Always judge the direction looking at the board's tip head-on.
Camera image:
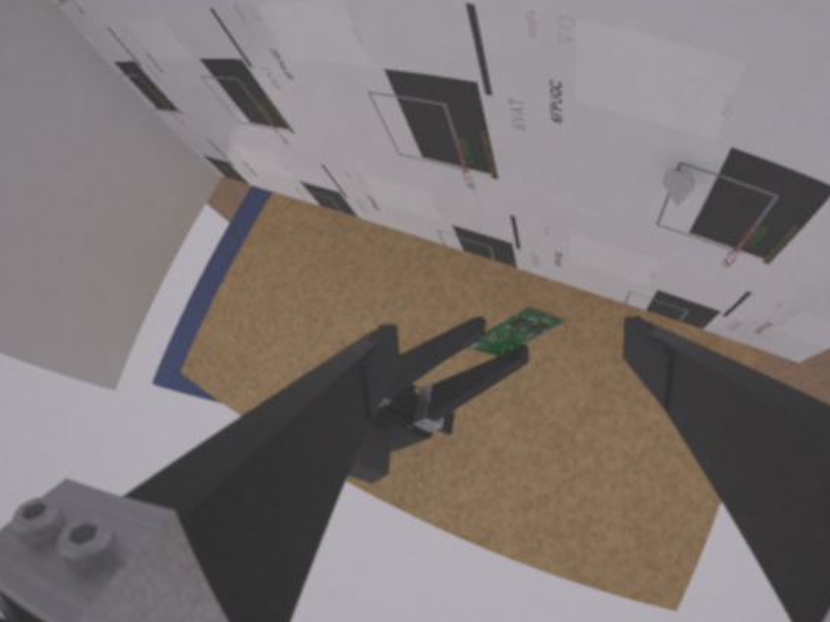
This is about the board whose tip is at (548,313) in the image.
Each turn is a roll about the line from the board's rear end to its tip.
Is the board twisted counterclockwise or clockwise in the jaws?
counterclockwise
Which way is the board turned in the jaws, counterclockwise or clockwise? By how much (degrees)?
16° counterclockwise
